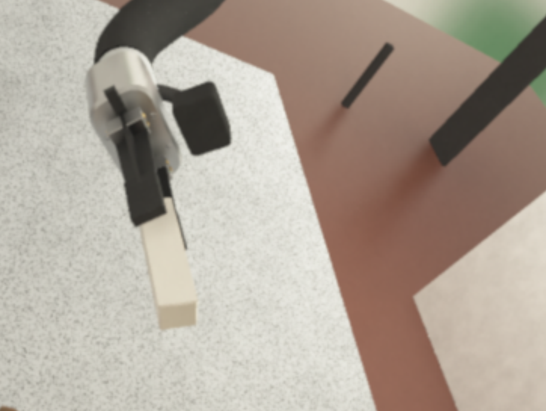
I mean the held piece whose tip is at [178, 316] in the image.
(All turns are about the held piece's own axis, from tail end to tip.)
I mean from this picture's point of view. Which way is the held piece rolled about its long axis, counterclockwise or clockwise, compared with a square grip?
Clockwise
